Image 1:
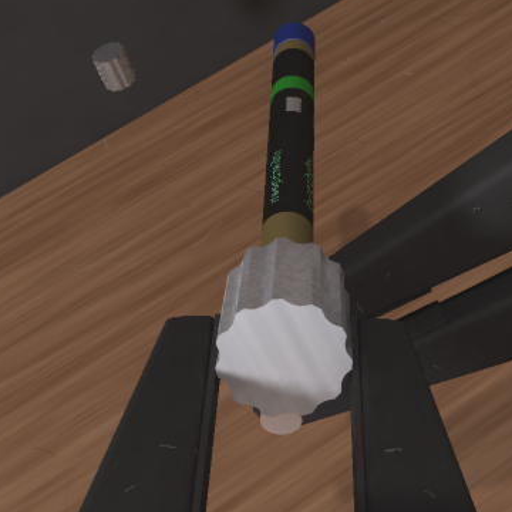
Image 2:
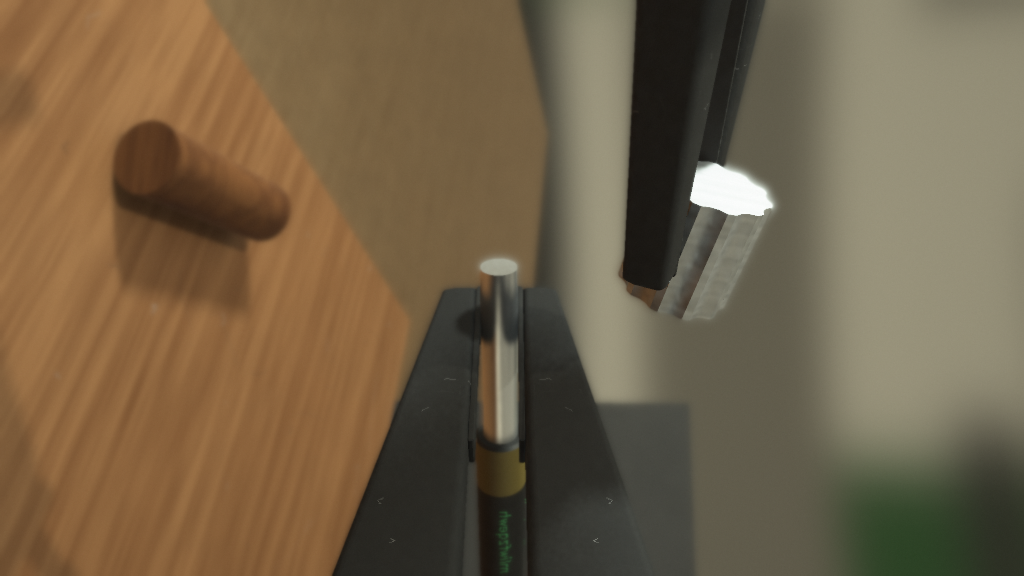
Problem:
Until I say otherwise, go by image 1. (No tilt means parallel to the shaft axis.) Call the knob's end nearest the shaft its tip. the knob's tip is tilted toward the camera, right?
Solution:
no

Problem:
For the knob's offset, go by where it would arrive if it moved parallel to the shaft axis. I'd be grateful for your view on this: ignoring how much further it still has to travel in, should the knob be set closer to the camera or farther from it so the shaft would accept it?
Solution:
farther

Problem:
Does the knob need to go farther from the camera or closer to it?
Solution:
Farther from the camera, by 31.4 mm.
